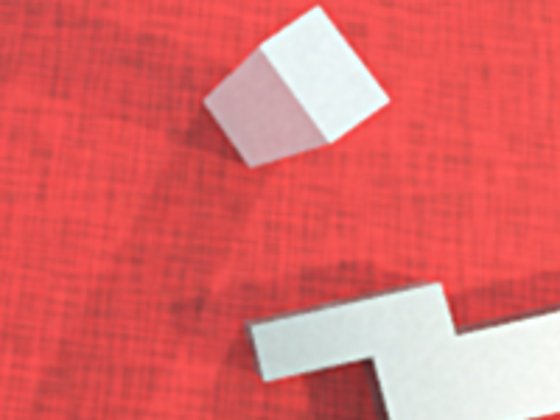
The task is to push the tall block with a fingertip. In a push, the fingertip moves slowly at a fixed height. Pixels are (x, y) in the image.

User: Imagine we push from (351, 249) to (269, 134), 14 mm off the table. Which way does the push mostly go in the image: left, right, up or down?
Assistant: up

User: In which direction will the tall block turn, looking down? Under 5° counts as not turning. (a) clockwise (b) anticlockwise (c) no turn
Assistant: c
